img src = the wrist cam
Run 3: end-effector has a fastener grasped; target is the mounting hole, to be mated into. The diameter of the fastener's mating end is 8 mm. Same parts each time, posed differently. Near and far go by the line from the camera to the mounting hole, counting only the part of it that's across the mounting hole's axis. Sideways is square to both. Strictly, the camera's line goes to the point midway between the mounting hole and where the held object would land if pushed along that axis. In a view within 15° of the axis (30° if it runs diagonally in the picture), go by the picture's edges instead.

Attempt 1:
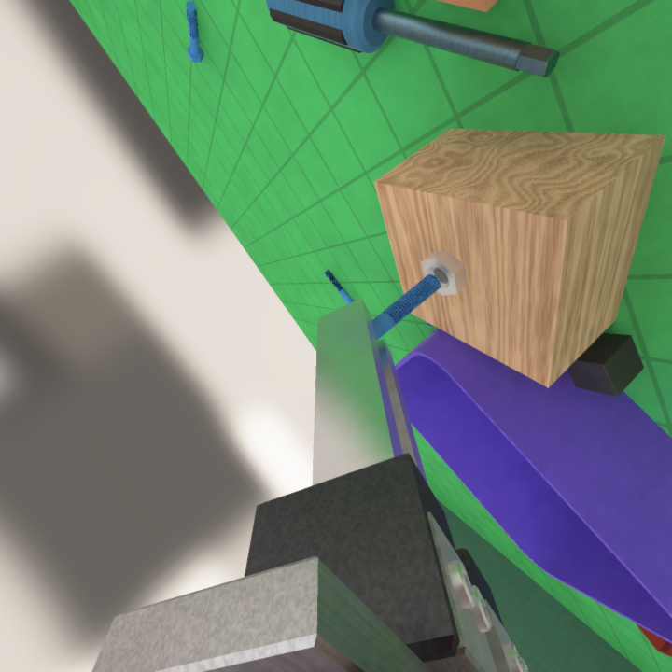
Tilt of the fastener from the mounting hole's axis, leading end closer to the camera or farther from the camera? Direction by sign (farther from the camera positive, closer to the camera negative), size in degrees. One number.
0.0
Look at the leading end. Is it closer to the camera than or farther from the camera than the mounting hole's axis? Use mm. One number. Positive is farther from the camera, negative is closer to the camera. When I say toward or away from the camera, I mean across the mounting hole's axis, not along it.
0.0
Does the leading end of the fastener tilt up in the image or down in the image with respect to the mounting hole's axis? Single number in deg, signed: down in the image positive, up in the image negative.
0.0
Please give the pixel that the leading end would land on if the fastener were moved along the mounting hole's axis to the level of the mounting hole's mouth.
(438, 277)
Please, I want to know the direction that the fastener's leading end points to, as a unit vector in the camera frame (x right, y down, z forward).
[0.76, -0.61, 0.22]
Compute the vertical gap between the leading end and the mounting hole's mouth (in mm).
2.8

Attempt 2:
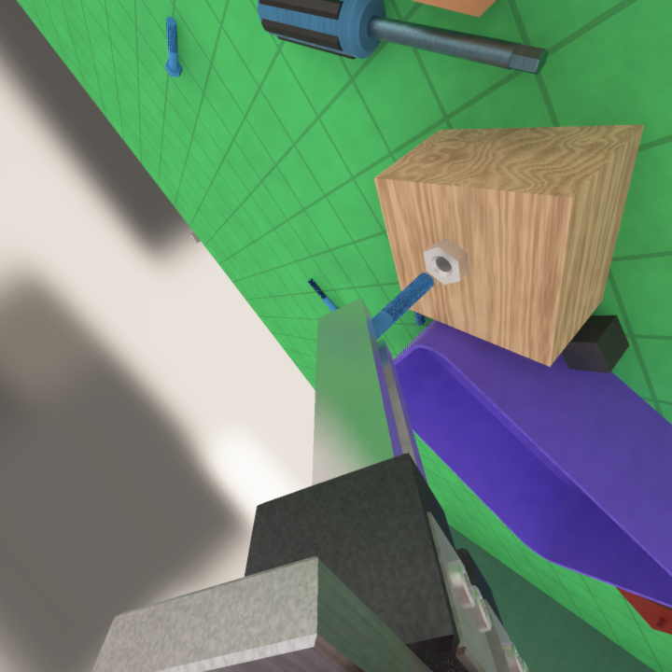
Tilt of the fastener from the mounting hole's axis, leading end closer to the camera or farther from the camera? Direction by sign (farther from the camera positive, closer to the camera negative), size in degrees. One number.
+0.2
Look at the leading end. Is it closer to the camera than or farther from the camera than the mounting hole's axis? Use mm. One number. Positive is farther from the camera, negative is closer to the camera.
0.0
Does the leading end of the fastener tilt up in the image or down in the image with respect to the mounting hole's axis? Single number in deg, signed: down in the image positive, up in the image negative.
-0.2
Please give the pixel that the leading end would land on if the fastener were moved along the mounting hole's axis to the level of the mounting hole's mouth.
(441, 266)
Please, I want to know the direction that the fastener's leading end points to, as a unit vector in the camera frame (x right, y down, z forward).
[0.71, -0.63, 0.31]
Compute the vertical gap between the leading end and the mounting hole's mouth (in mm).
10.1

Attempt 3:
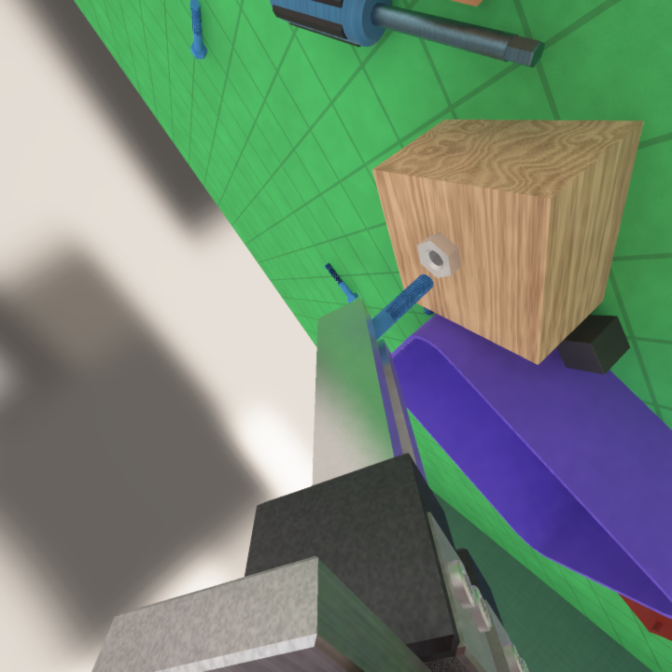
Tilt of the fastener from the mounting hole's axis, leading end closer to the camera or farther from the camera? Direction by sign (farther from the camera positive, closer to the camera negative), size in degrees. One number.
+7.2
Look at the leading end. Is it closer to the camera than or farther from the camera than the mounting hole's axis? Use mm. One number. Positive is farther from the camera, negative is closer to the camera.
-1.0
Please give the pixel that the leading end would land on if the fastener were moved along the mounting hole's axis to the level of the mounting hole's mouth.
(442, 268)
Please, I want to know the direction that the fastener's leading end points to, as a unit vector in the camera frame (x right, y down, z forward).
[0.71, -0.62, 0.34]
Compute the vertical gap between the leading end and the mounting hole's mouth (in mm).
10.0

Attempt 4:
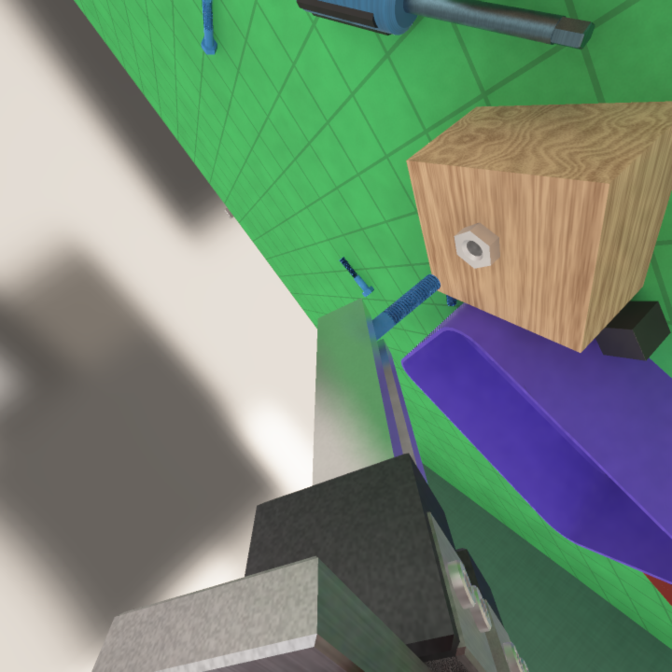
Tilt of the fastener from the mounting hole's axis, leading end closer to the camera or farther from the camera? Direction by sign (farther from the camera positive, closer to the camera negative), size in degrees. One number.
+1.0
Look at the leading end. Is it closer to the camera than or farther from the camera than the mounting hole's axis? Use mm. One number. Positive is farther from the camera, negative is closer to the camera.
-2.0
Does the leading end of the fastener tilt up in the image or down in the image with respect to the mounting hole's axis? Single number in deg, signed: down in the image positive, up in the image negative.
+1.7
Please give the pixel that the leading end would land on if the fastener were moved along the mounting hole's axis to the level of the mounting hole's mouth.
(472, 247)
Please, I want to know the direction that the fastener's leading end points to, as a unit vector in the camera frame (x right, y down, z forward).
[0.76, -0.61, 0.22]
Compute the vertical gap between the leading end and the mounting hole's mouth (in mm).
25.3

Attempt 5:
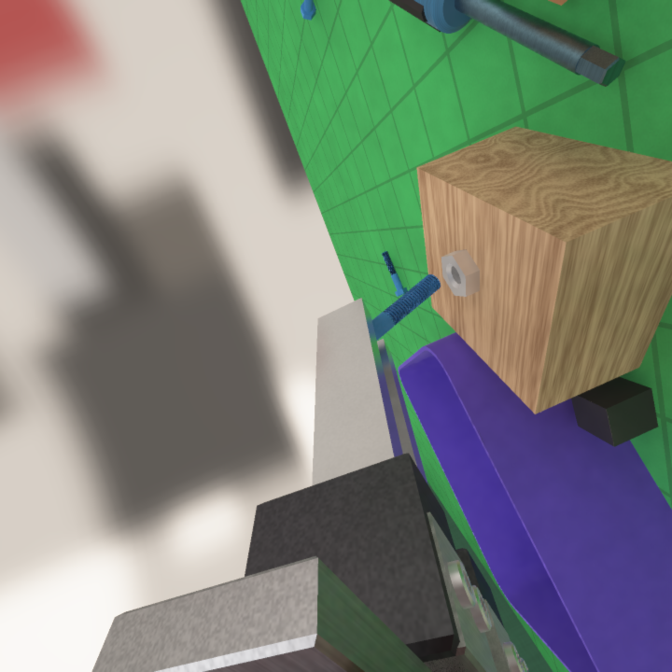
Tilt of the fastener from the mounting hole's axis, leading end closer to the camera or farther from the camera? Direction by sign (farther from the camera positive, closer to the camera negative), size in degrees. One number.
+10.9
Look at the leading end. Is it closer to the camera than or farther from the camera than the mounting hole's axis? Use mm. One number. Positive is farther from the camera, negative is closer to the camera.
+1.0
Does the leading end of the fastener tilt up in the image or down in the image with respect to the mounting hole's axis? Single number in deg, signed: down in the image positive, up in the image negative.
-14.7
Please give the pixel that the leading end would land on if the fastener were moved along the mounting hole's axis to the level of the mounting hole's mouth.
(451, 273)
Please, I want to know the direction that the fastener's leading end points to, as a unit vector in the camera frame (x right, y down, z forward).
[0.76, -0.61, 0.22]
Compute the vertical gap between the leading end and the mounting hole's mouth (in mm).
8.2

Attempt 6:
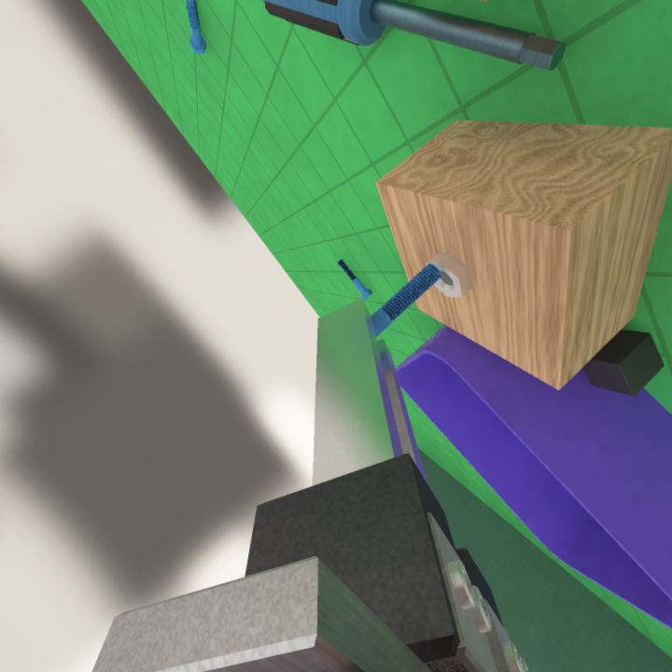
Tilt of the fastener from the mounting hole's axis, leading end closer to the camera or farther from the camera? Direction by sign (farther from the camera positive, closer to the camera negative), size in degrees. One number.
-7.4
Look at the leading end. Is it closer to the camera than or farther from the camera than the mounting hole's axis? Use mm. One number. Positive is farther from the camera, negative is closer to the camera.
-6.3
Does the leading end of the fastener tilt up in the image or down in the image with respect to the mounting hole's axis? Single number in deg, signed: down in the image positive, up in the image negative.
-1.8
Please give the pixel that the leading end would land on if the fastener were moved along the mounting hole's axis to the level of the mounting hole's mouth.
(440, 265)
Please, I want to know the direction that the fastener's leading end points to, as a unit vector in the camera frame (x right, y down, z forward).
[0.74, -0.67, 0.02]
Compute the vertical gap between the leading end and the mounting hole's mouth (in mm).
3.0

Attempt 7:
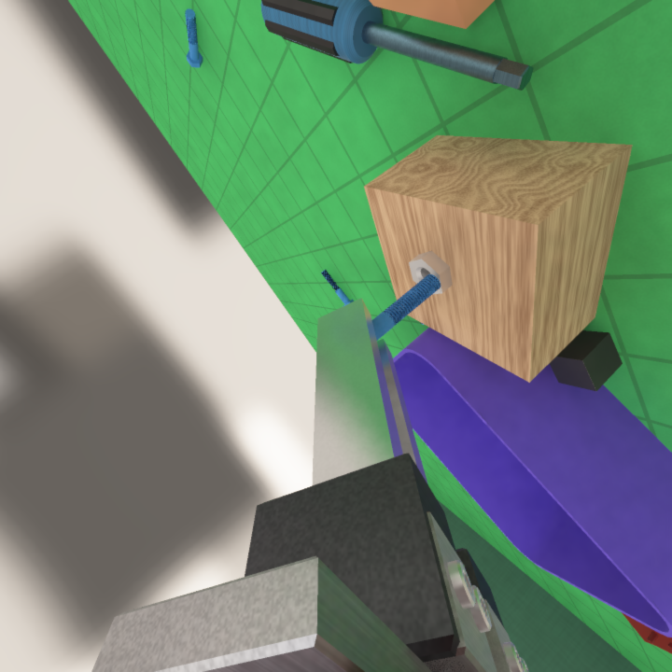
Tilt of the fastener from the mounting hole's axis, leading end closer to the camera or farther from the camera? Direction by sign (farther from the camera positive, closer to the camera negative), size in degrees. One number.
0.0
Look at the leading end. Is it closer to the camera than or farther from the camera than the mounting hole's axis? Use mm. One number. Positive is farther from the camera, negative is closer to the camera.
-8.0
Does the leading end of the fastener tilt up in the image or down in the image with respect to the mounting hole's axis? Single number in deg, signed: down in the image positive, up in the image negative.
0.0
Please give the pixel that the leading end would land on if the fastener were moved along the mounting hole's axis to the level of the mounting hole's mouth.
(438, 277)
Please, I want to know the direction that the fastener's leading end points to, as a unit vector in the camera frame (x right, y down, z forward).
[0.76, -0.61, 0.22]
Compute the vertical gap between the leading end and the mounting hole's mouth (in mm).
2.6

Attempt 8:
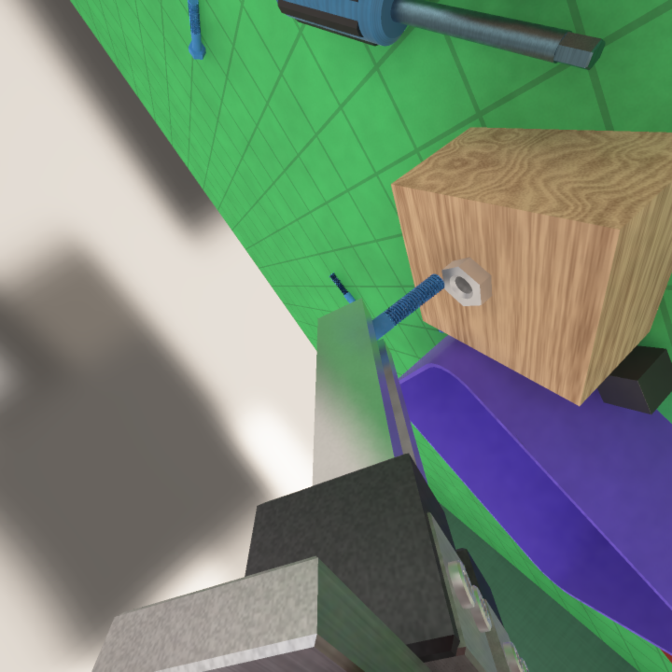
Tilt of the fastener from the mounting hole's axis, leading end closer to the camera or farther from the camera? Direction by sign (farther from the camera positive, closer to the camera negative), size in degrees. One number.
-5.4
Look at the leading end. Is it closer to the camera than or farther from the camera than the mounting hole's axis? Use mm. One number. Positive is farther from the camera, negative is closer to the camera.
+6.0
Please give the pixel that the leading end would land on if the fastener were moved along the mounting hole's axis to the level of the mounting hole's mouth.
(441, 278)
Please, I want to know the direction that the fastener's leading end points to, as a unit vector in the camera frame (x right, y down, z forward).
[0.79, -0.60, 0.12]
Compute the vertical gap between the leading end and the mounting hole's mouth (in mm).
1.9
